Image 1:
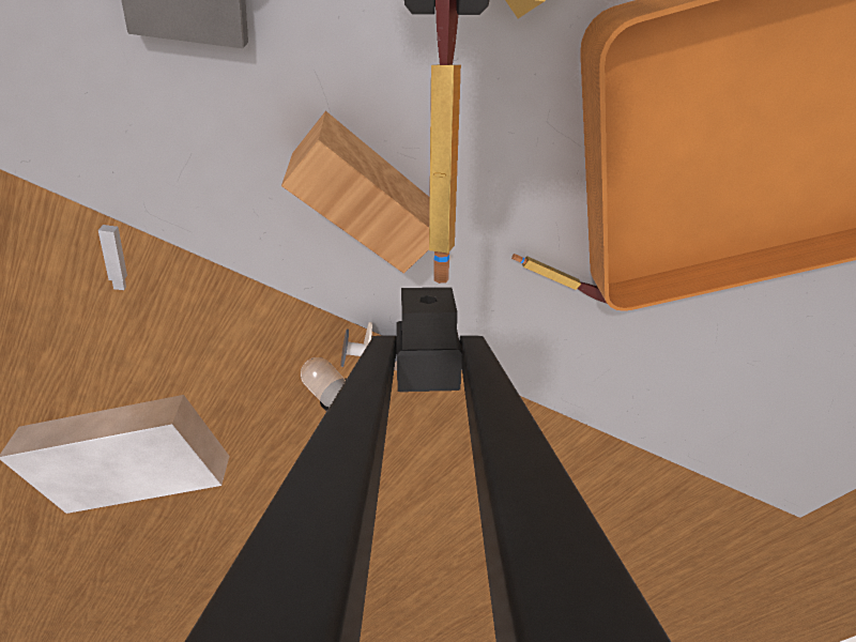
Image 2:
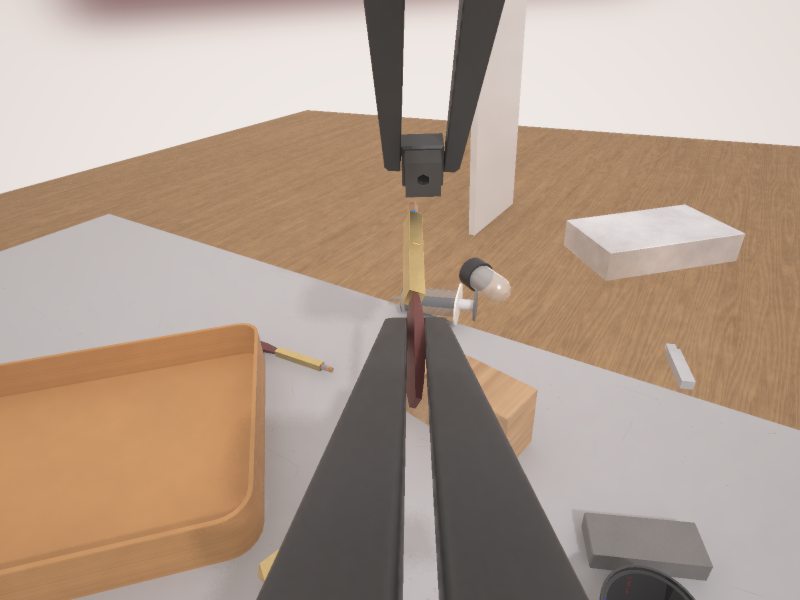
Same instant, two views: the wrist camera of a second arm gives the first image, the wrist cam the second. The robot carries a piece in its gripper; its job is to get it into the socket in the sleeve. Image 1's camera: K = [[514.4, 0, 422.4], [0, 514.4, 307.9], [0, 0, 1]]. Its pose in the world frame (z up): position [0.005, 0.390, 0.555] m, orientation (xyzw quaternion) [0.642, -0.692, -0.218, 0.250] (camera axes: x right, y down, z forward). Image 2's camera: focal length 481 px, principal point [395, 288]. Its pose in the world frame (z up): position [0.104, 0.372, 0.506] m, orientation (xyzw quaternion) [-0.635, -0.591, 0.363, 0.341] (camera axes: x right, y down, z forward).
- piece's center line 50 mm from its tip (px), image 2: [413, 288]
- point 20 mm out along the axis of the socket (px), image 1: [428, 227]
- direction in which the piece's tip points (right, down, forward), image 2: [0.02, -0.67, 0.74]
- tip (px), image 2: [412, 205]
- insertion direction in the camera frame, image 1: [0.00, 0.88, 0.47]
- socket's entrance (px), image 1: [428, 299]
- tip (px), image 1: [441, 280]
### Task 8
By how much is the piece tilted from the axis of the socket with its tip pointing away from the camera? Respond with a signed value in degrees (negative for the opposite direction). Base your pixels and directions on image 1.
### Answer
-1
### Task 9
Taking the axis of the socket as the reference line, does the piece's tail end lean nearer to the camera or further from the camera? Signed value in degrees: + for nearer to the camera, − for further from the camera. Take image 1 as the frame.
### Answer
-1
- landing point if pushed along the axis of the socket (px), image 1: [441, 281]
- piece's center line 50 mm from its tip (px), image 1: [445, 89]
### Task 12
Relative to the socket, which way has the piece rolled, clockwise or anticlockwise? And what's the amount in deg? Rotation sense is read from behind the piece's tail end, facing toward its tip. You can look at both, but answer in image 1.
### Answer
clockwise, 22°
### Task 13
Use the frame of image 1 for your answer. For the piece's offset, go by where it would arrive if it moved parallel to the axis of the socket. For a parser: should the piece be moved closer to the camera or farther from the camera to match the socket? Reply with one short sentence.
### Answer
It should be moved closer to the camera.
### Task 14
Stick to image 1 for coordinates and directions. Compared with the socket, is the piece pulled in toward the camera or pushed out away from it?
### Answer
Pushed out
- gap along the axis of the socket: 0.4 mm
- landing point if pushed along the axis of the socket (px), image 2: [412, 205]
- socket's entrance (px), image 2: [423, 180]
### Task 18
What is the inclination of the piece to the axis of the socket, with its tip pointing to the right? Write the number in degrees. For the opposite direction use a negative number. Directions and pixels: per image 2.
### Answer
0
